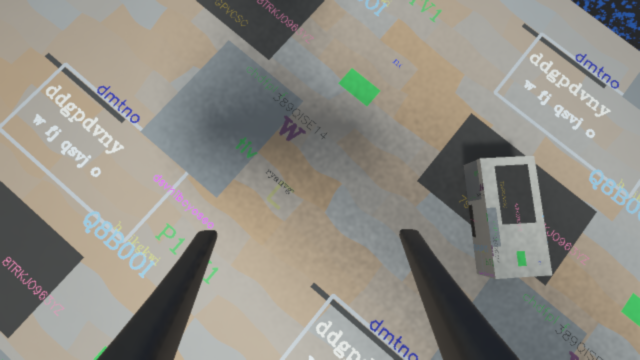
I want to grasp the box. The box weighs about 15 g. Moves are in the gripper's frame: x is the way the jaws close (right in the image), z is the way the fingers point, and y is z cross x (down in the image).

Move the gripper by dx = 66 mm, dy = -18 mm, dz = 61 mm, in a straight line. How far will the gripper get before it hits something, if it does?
All the way

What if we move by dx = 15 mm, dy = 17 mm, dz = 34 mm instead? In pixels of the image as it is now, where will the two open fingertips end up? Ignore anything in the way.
[268, 220] and [407, 219]

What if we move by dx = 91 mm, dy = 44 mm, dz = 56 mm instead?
[403, 237] and [517, 236]

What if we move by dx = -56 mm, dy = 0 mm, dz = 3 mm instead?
[69, 230] and [252, 229]

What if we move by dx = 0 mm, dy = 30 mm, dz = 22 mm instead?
[236, 258] and [380, 257]

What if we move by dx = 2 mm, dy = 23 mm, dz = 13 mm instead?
[235, 258] and [389, 257]

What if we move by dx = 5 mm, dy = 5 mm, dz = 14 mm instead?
[238, 223] and [401, 222]

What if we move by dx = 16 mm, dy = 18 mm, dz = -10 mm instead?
[260, 288] and [441, 286]
